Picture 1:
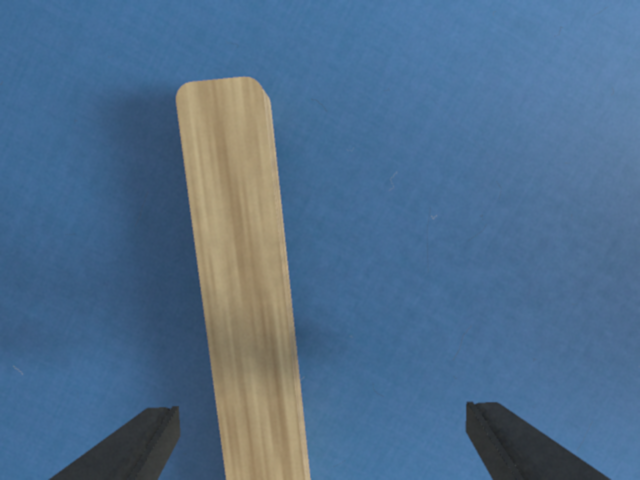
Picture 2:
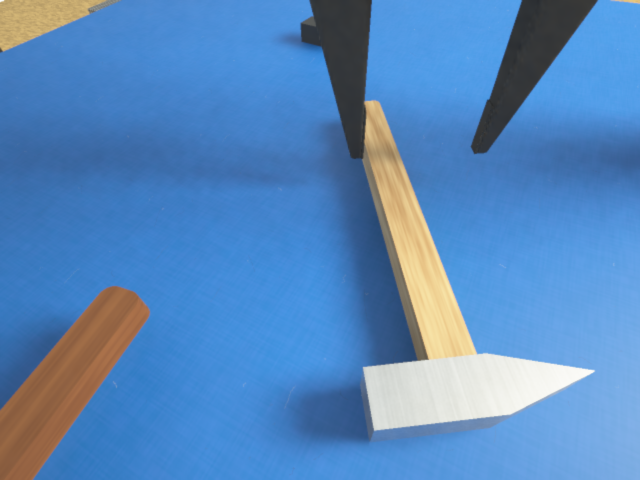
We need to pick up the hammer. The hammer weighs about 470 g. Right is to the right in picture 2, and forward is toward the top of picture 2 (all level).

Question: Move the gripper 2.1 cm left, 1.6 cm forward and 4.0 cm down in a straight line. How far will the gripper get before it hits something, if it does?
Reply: About 3.7 cm
